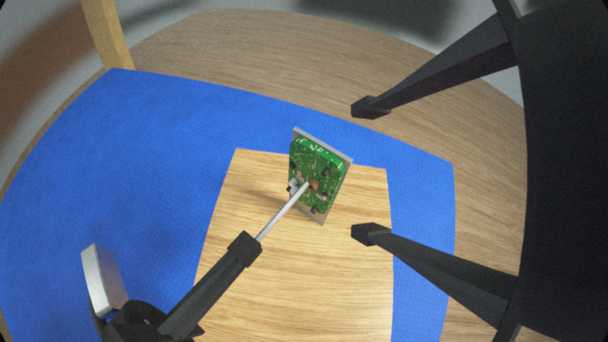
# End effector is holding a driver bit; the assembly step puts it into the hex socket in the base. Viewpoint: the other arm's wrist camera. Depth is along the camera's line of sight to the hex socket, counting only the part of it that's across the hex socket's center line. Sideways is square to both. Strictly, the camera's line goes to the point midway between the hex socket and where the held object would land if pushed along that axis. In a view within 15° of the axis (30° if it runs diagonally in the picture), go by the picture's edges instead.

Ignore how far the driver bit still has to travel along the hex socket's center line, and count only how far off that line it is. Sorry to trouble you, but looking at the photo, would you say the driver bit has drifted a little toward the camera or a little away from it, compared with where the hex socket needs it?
toward

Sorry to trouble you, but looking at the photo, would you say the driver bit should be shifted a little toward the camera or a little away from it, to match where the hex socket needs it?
away

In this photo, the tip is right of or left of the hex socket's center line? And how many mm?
5.2 mm left

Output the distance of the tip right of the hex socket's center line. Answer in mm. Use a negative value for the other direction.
-5.2

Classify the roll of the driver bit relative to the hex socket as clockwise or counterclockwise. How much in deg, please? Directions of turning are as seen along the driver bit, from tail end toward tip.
Can't tell exactly from this view: probably between 32° clockwise and 45° counterclockwise. I'd look again from closer, or from another side.

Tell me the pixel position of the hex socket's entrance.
[310, 187]

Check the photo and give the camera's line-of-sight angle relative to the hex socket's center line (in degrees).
62

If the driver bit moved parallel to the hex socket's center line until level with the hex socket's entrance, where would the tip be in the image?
[308, 181]

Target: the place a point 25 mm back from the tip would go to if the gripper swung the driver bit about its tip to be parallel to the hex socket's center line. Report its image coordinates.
[290, 202]
